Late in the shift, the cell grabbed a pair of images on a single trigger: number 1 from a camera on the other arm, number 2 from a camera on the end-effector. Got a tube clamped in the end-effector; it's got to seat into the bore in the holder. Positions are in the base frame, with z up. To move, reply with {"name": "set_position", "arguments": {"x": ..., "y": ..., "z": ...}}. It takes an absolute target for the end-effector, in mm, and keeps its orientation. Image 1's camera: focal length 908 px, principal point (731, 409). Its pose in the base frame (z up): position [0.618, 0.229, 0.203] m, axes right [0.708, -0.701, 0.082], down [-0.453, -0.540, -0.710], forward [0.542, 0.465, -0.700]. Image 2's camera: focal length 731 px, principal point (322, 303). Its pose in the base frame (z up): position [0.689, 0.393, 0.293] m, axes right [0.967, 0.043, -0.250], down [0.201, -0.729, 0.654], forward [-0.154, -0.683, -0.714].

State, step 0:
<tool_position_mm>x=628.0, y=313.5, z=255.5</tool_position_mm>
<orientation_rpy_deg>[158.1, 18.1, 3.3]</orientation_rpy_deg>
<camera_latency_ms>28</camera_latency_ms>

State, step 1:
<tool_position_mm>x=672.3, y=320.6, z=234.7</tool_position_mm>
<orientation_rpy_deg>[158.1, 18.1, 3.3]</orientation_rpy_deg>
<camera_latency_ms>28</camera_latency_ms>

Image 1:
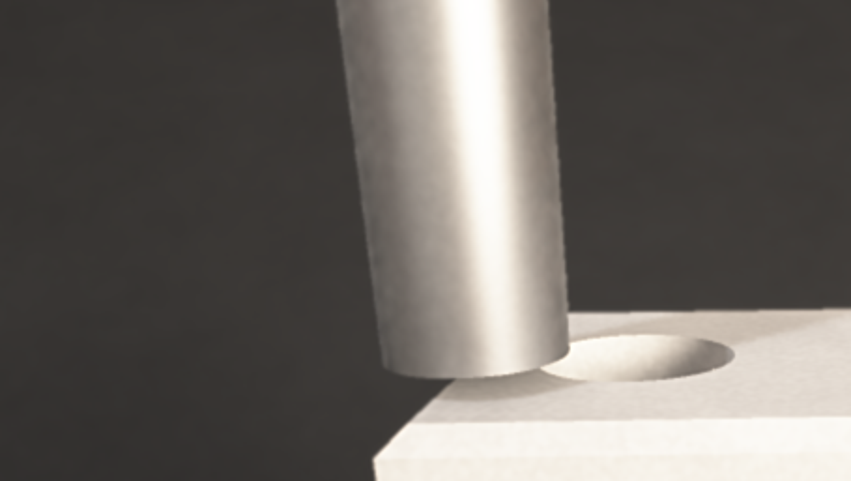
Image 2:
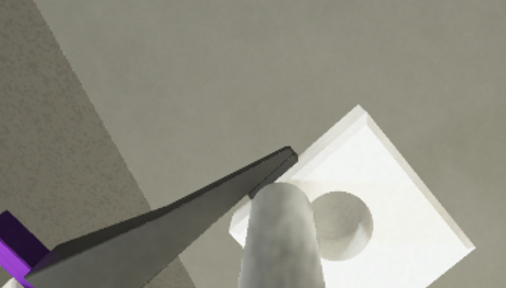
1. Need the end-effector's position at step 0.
x=628.0, y=313.5, z=255.5
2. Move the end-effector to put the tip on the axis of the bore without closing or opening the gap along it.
{"name": "set_position", "arguments": {"x": 686.6, "y": 316.8, "z": 232.0}}
